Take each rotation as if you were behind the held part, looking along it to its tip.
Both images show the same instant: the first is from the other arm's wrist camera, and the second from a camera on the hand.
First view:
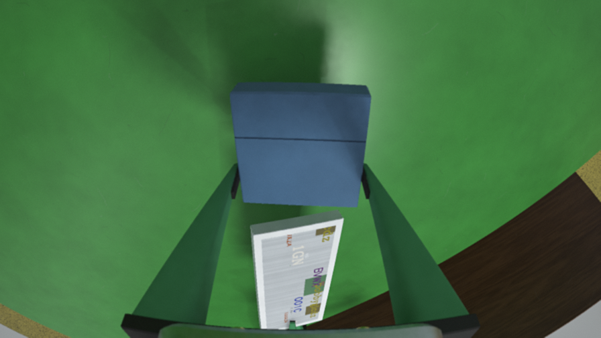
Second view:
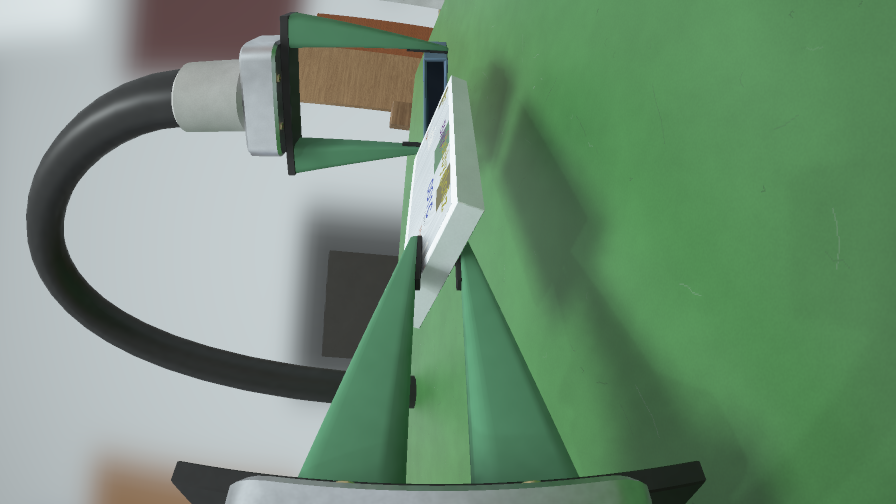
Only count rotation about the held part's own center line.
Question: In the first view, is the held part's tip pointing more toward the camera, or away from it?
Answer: Toward

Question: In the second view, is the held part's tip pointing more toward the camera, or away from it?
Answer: Away

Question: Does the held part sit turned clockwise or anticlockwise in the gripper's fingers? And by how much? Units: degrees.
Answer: 22° clockwise
